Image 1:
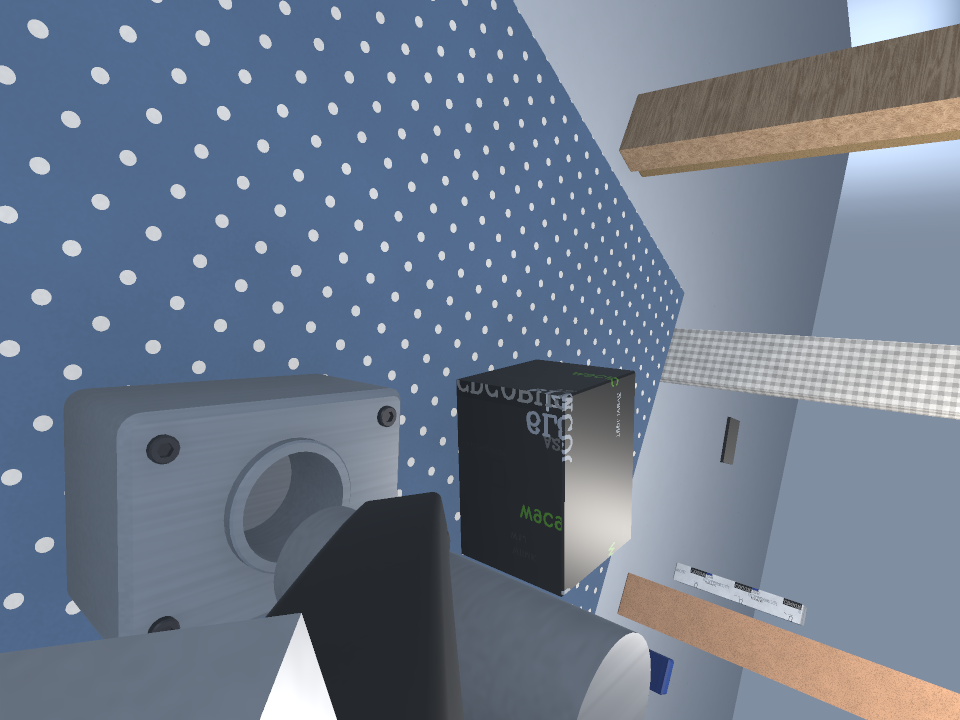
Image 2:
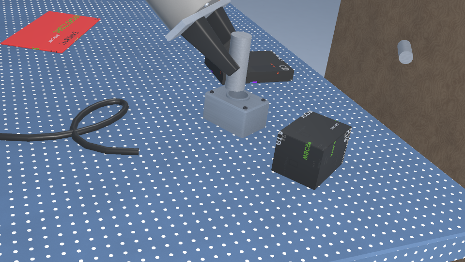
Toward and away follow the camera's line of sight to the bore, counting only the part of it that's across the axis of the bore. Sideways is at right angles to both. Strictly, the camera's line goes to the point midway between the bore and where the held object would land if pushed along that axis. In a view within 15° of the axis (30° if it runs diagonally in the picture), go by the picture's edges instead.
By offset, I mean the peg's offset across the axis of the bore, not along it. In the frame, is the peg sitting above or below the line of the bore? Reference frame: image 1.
Below
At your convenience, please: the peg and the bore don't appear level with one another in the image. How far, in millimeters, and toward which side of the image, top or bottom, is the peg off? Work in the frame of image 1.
Toward the bottom, 5.7 mm
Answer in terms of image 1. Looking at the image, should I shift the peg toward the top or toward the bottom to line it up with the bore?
Shift it toward the top of the image.
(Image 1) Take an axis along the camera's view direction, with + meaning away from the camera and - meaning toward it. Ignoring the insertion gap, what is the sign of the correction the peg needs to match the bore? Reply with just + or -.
-
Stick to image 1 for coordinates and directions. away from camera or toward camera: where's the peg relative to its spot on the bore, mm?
away from camera, 4.3 mm
